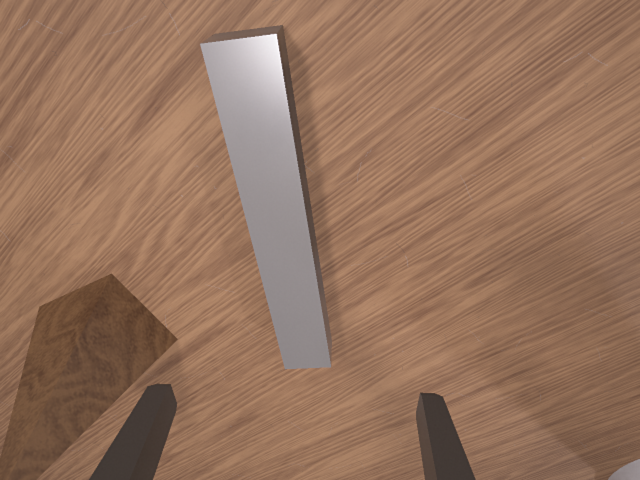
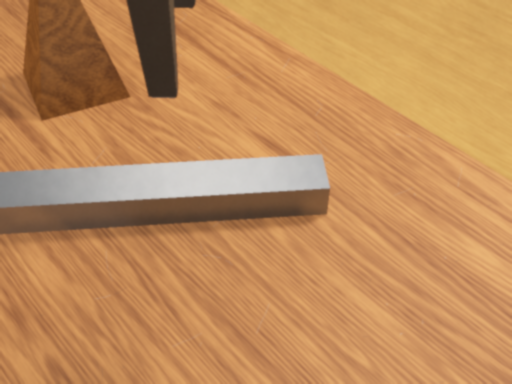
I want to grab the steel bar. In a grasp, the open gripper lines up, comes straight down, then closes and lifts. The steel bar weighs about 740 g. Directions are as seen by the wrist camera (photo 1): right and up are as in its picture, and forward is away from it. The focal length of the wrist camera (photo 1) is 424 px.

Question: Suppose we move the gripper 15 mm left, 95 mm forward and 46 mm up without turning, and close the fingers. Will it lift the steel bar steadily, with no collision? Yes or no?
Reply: Yes
